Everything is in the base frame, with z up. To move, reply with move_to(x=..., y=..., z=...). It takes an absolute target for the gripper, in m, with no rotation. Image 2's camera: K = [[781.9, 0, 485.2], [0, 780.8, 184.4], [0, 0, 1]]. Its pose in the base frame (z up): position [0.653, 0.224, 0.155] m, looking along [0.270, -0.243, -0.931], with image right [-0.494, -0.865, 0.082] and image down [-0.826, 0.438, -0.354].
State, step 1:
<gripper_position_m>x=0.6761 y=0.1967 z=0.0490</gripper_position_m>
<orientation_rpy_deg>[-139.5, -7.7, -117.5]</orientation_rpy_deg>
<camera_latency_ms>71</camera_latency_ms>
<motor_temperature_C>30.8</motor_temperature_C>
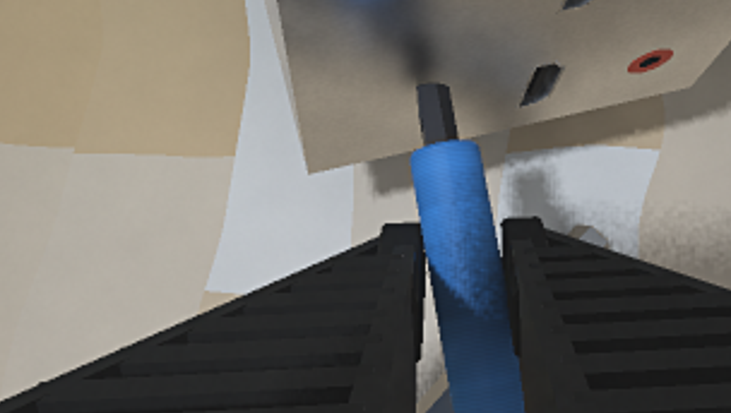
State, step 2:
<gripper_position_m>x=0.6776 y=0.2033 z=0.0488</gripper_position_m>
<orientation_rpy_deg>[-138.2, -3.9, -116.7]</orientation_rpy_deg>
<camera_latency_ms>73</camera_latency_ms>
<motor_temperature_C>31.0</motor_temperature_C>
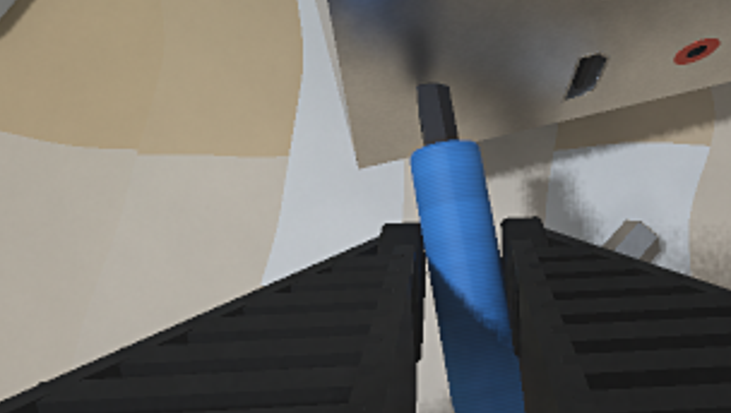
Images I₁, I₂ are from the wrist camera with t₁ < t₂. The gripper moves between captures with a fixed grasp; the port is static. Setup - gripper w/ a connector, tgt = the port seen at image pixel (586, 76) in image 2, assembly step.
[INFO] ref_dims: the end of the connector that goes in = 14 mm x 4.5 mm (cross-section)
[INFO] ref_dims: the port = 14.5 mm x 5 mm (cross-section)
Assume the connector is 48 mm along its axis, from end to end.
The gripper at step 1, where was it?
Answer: x=0.6761 y=0.1967 z=0.0490

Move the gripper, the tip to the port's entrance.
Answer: move_to(x=0.6747, y=0.1758, z=0.0372)
